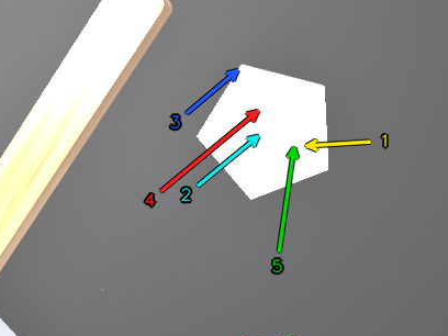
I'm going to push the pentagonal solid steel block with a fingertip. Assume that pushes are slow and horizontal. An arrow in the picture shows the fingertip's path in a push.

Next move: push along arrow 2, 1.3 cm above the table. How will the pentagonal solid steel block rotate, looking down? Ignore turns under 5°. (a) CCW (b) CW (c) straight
c
